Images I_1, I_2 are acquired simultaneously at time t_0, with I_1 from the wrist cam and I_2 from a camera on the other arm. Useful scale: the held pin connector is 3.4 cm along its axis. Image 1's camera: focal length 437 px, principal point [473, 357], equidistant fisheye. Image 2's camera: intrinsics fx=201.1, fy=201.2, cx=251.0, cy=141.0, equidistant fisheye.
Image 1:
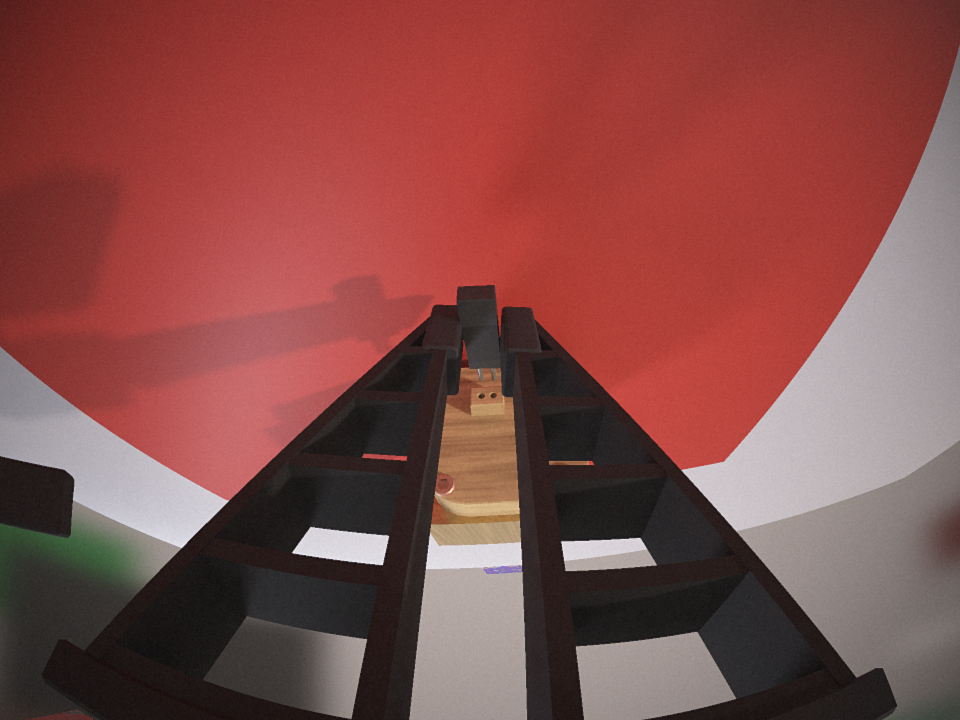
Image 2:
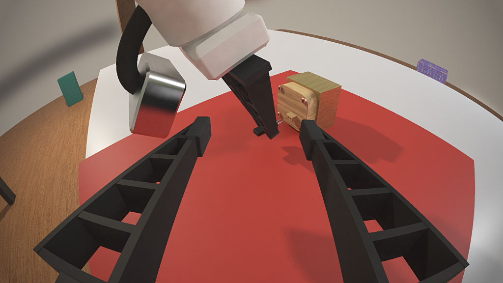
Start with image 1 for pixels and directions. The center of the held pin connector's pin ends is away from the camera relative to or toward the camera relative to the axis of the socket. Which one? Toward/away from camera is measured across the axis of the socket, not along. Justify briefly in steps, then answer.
Image 1: tip at [487, 378], socket at [487, 395]
Image 2: tip at [281, 120], socket at [289, 118]
Let g be the gap along the axis, d the offset away from image 1's camera, and s the offset to the right in image 1
s ≈ 0.4 mm
In image 1 it looks 4.5 mm out along the axis: 0.5 g + 0.87 d = 4.5
In image 2 it looks 8.2 mm out along the axis: 0.81 g + 0.39 d + 0.43 s = 8.2
Solving: g = 10.3 mm, d = -0.7 mm
Answer: Toward

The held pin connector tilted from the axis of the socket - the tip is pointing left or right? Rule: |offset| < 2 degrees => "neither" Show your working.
Tip at [487, 378]
30 mm back along its center line: [477, 306]
If it were straight, that would be at [485, 305]
The difference has a component of 7.4 px left
At about 4.64 px/mm, that's 7.4 / 4.64 = 1.6 mm
Its tail end leans asin(1.6 / 30) = 3° that way, so its tip points right
Answer: Right

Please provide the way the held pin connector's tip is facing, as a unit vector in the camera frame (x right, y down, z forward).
[0.10, 0.56, 0.82]

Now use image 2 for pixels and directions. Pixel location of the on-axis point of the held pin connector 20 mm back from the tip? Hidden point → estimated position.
[267, 127]

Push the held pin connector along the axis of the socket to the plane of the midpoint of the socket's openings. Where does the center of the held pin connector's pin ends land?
[288, 117]

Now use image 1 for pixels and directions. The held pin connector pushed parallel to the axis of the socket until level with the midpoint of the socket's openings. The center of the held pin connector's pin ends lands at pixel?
[488, 397]

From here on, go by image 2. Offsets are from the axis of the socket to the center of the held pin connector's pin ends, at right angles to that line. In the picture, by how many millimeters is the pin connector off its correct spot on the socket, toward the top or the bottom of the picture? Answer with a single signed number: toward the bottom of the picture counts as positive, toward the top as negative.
-0.8 mm

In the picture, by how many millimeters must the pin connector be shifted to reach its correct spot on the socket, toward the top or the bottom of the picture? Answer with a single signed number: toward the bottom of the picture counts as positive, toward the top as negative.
+0.8 mm

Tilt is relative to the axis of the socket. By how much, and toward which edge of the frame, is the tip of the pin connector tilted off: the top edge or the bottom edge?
2° toward the top edge

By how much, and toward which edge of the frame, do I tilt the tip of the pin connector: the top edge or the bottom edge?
2° toward the bottom edge
